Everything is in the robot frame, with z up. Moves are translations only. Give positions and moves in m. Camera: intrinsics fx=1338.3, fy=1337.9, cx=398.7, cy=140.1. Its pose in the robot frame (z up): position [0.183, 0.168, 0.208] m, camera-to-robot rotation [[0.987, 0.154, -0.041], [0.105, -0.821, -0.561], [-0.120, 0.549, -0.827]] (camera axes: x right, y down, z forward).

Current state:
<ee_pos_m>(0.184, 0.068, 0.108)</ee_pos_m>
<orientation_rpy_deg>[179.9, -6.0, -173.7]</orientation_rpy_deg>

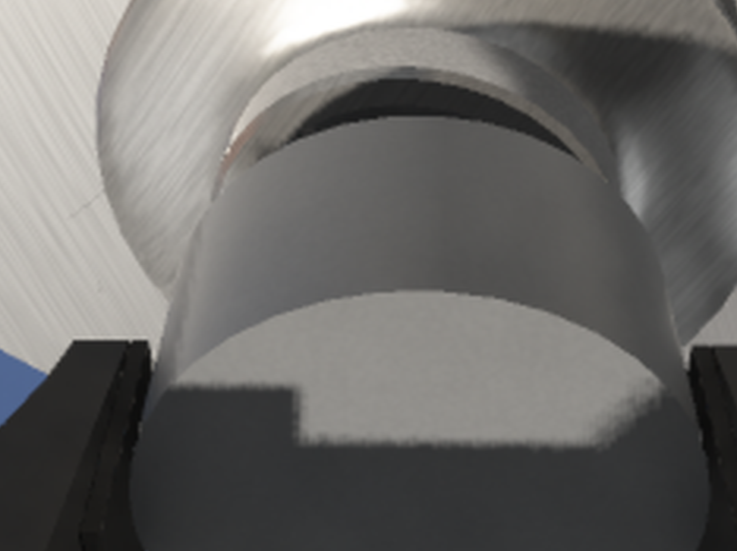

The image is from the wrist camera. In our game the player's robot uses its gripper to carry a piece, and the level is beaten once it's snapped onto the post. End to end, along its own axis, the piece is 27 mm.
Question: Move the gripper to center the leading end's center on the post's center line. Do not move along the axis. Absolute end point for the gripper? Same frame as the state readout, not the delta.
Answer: (0.182, 0.068, 0.108)
